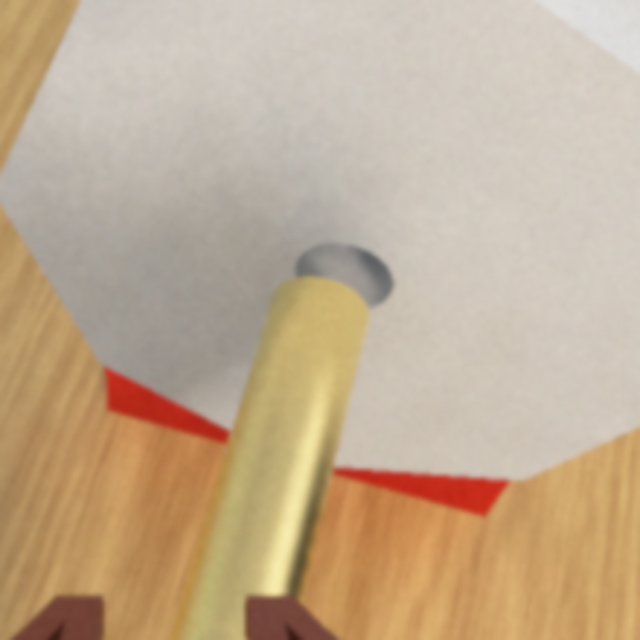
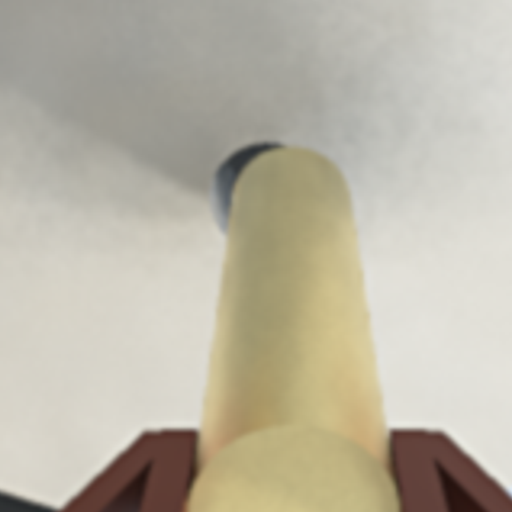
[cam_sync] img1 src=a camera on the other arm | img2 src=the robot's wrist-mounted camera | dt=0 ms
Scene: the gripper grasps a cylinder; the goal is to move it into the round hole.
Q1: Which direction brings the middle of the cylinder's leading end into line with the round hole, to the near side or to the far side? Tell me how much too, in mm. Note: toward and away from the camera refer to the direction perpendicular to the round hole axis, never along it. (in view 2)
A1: Far side, 2.7 mm
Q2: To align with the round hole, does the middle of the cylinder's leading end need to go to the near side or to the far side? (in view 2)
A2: Far side
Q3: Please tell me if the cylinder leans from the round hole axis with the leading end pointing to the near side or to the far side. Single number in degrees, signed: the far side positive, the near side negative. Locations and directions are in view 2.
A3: -1
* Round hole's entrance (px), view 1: (343, 278)
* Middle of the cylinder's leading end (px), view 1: (319, 310)
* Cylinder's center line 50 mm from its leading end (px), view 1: (248, 574)
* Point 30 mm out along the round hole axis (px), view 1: (303, 418)
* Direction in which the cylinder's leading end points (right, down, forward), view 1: [0.27, -0.86, 0.44]
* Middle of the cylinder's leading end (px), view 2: (291, 204)
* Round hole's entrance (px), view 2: (267, 199)
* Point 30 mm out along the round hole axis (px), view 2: (262, 267)
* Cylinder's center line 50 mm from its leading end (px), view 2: (292, 357)
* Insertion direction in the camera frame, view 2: [0.00, -0.38, 0.92]
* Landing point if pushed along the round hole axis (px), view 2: (291, 183)
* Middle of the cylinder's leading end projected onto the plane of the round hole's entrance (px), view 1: (334, 260)
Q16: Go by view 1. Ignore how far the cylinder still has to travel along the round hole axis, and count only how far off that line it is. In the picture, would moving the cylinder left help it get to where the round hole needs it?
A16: No
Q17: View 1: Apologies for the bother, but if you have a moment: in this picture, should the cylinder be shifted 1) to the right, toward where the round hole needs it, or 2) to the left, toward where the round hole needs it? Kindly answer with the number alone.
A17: 1
